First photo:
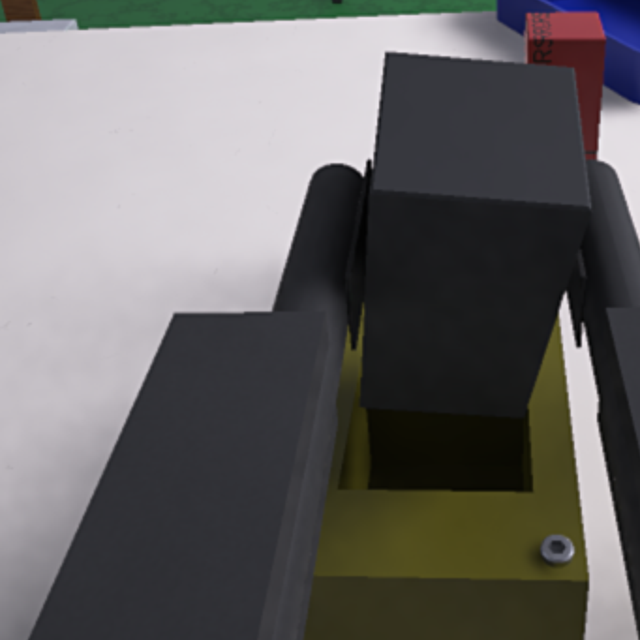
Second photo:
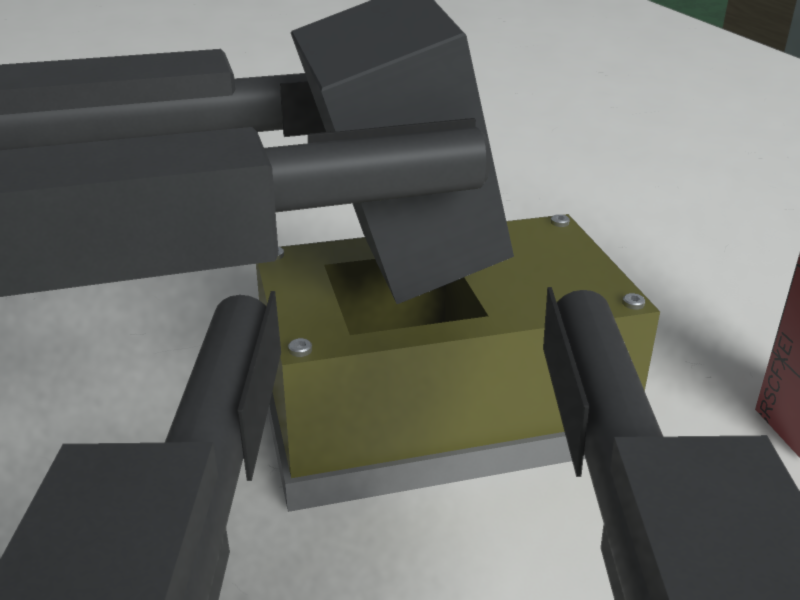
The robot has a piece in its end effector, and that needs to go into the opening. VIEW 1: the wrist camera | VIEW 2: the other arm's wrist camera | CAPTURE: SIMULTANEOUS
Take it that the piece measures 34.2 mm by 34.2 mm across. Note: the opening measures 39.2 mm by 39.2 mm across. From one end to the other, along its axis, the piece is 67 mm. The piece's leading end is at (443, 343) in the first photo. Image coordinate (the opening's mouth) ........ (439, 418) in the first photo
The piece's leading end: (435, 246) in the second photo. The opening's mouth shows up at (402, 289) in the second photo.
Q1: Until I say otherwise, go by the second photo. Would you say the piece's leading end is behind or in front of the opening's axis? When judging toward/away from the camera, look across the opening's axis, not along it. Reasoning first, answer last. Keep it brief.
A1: The second photo: tip at (435, 246), opening at (402, 289)
The first photo: tip at (443, 343), opening at (439, 418)
Let g be the gap along the axis, d the offset away from the second photo's camera, and s the offset to the right in the second photo
s ≈ 9.2 mm
In the second photo it looks 12.3 mm out along the axis: 0.86 g + 0.52 d - 0.01 s = 12.3
In the first photo it looks 1.5 mm across the axis (right is positive): -0.94 d + 0.35 s = 1.5
Solving: g = 13.3 mm, d = 1.8 mm
=> Behind
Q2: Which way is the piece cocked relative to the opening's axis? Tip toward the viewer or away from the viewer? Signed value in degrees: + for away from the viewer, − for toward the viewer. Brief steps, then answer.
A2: If it were straight, the piece would be seen about 62° from end-on
It's seen about 51° from end-on
Its tail end leans 62 - 51 = 11° toward the viewer, so its tip points away from the viewer
=> 11
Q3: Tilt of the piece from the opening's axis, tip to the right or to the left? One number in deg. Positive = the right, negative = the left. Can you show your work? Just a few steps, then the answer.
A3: Tip at (435, 246)
50 mm back along its center line: (391, 94)
If it were straight, that would be at (441, 72)
The difference has a component of 49.4 px to the left
At about 4.01 px/mm, that's 49.4 / 4.01 = 12.3 mm
Its tail end leans asin(12.3 / 50) = 14° that way, so its tip points to the right
=> 14
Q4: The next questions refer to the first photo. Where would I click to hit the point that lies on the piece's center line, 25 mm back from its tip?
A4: (455, 275)
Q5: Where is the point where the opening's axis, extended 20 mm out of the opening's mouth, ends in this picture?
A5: (437, 348)
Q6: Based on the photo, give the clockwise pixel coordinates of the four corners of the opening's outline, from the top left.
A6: (361, 357), (525, 359), (533, 492), (337, 489)
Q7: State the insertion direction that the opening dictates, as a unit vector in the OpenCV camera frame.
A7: [0.02, 0.87, 0.49]
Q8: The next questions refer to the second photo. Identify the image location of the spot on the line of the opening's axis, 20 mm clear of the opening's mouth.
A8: (403, 227)
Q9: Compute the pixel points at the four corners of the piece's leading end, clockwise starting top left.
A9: (366, 236), (468, 194), (511, 257), (398, 303)
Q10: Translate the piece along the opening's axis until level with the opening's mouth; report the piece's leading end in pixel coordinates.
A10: (434, 286)
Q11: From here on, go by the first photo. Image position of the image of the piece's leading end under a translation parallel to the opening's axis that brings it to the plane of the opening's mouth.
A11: (445, 388)
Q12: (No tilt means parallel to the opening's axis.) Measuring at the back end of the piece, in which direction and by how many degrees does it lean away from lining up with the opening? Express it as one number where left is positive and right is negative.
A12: -6°
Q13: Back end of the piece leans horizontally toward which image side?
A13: Right
